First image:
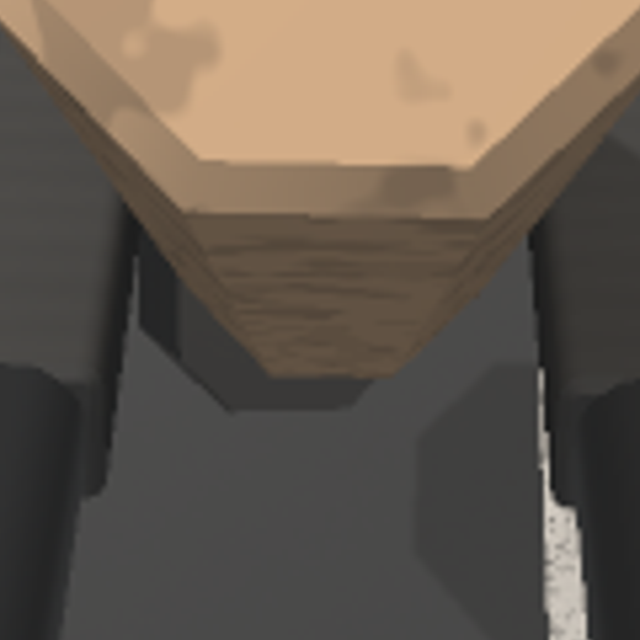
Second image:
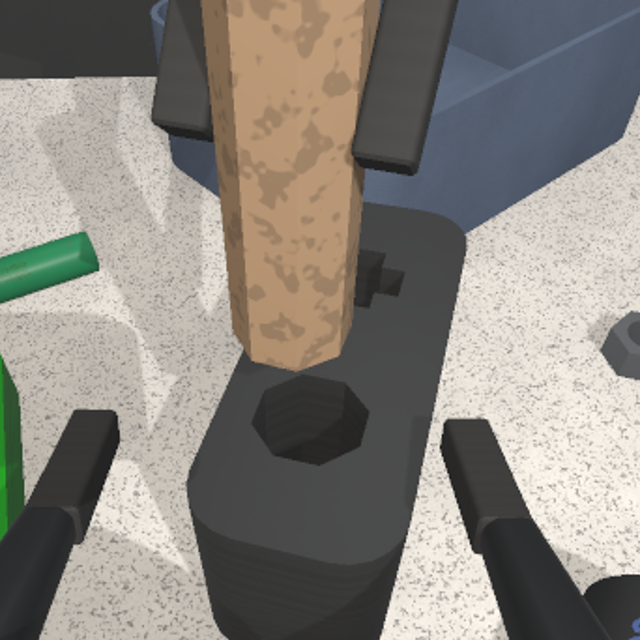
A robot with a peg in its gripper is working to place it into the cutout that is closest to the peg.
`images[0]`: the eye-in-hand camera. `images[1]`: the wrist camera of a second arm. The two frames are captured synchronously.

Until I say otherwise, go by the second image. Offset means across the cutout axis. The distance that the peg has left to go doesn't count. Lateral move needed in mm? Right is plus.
3.7 mm

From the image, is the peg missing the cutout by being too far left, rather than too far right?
Yes

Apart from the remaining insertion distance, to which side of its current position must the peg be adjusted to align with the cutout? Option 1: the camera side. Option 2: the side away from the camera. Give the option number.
1

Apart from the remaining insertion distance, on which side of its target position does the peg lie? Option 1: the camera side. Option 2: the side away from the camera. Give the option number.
2

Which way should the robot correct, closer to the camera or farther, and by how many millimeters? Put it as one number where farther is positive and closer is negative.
-0.9 mm
